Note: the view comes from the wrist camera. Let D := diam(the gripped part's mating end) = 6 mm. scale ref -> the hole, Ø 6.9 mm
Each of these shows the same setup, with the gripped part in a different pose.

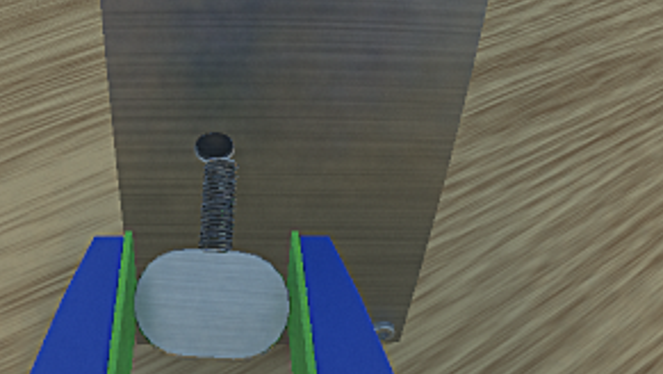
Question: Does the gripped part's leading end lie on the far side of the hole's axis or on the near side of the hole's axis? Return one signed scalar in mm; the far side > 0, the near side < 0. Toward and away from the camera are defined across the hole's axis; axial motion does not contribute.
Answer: -4.1
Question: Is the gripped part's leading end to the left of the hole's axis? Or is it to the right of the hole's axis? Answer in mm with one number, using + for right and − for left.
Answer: 1.2

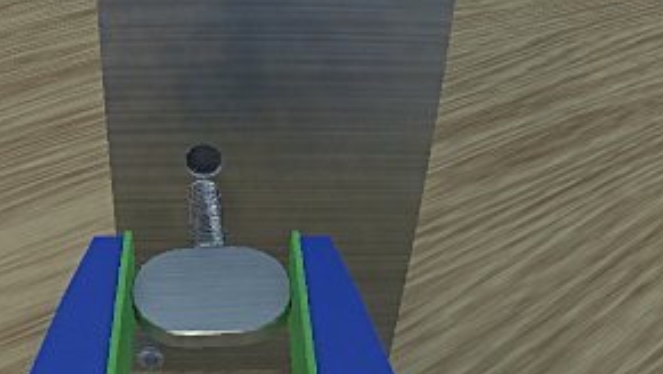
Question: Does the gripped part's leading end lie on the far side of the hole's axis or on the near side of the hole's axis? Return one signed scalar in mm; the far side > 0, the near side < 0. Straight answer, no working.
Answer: -1.3
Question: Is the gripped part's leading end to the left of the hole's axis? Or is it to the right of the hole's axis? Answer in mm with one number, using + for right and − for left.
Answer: 0.0

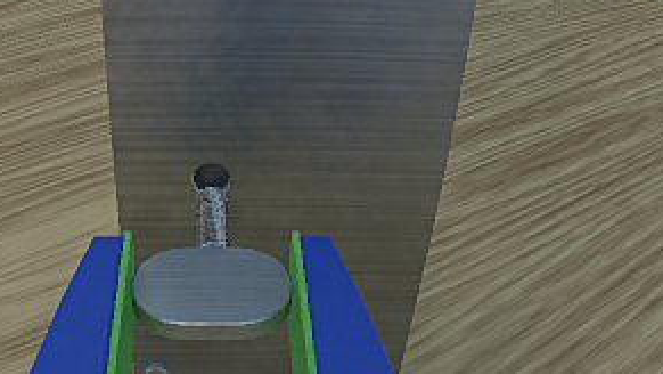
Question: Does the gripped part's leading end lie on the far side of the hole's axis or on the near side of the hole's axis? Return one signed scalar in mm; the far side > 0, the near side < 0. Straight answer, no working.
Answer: 0.0
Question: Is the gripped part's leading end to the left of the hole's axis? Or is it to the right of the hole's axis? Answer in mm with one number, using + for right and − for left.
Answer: 0.0

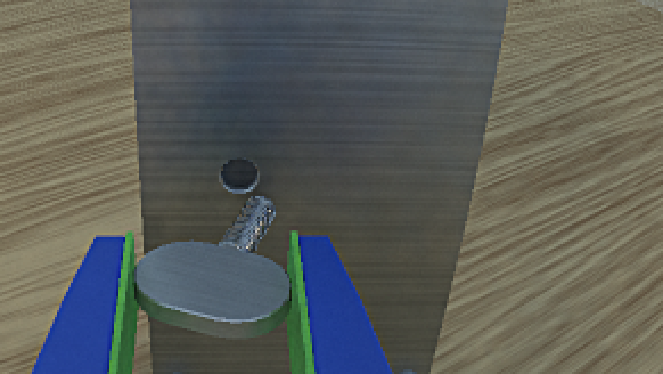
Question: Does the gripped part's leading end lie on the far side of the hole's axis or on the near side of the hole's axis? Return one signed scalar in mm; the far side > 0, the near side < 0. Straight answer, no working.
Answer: 5.4
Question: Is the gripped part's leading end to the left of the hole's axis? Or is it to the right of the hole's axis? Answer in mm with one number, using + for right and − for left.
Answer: 3.5

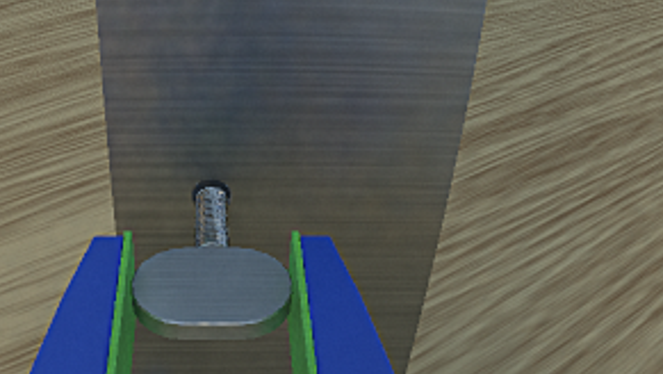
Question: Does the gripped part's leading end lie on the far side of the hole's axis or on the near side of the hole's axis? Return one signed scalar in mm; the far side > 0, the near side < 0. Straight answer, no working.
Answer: -0.1
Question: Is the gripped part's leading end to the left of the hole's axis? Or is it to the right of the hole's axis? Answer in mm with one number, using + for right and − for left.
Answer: 0.0

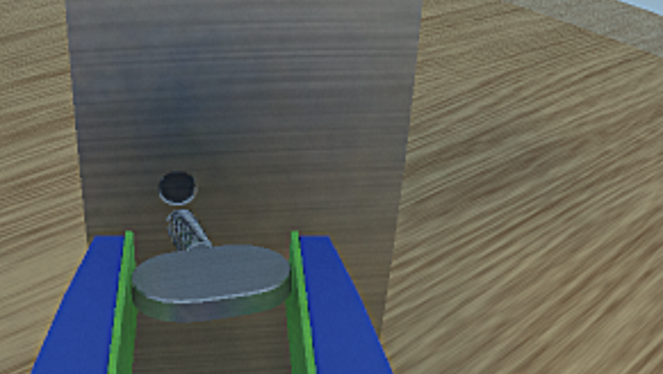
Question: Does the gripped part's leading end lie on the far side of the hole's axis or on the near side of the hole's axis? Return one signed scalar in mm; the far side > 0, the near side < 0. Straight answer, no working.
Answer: 3.3

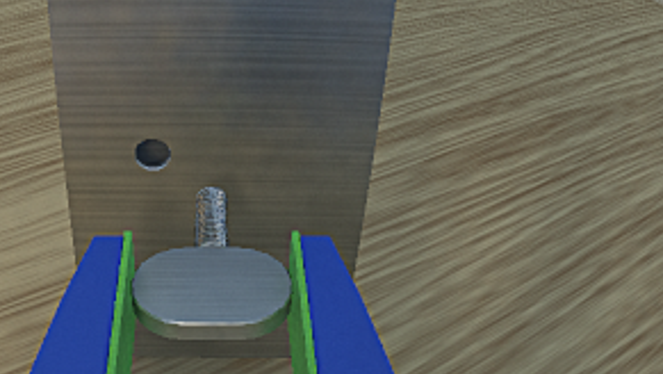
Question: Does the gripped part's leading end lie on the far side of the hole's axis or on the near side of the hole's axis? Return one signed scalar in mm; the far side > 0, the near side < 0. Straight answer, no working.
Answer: -2.2
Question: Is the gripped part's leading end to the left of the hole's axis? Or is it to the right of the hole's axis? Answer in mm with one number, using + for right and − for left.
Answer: 11.9

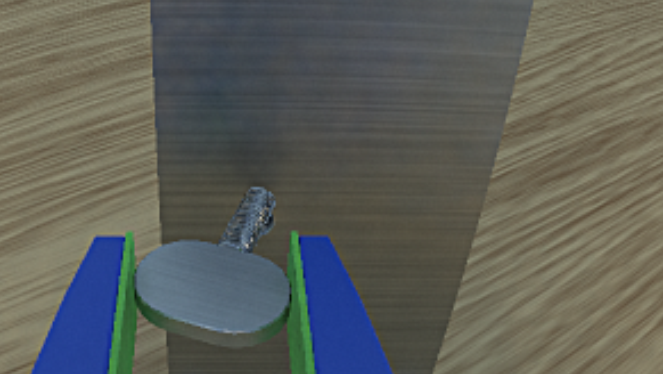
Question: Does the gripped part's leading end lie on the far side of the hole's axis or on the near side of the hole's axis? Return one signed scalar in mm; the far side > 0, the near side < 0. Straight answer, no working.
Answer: -9.1
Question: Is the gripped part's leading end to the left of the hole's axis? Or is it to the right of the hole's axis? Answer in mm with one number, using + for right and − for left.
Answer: 1.3
